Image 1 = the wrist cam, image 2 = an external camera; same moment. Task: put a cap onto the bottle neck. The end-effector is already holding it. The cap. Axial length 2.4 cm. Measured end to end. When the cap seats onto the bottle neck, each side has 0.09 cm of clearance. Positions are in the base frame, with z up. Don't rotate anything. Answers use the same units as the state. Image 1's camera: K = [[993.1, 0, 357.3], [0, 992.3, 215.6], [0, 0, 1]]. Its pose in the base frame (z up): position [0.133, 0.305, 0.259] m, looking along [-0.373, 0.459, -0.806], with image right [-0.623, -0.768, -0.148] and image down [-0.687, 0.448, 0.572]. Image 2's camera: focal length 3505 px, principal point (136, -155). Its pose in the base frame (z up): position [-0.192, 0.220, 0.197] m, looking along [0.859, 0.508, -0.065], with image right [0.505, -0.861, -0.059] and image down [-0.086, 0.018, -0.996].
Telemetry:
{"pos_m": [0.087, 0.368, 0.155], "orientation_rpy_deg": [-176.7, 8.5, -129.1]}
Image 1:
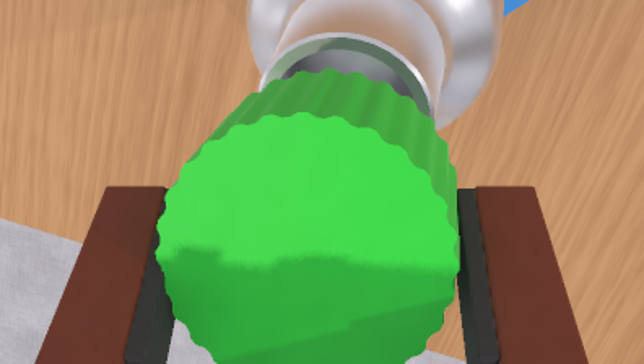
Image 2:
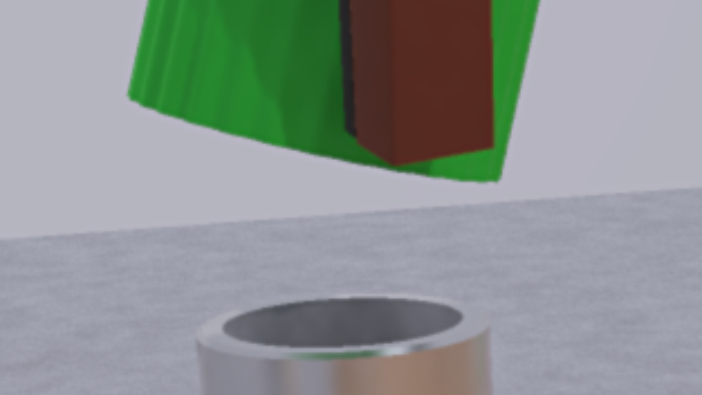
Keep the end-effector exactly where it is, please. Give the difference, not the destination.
[0.000, 0.000, 0.000]

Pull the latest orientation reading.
[-176.7, 8.5, -129.1]
